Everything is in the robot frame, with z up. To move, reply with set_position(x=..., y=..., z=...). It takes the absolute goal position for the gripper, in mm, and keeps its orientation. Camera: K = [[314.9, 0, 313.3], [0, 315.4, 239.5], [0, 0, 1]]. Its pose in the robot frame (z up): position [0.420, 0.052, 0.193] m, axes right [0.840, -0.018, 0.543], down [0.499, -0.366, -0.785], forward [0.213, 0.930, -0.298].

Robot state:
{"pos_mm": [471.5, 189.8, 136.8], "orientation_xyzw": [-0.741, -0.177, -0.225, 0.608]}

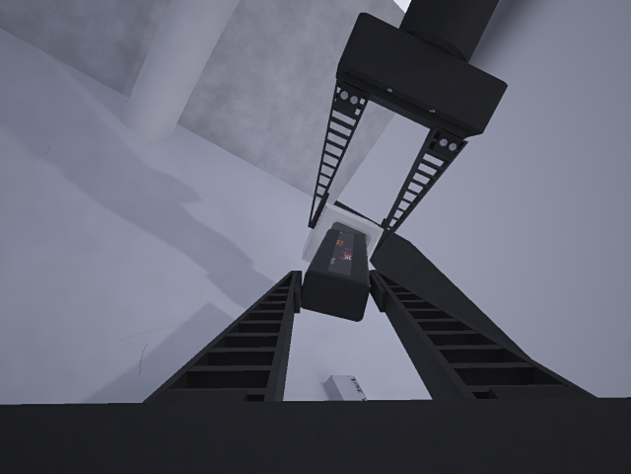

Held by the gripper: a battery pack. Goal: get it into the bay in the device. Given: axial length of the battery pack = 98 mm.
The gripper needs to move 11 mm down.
set_position(x=471.5, y=189.8, z=125.8)
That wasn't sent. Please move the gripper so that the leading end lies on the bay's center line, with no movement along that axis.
set_position(x=475.7, y=189.5, z=137.8)
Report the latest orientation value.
[-0.741, -0.177, -0.225, 0.608]
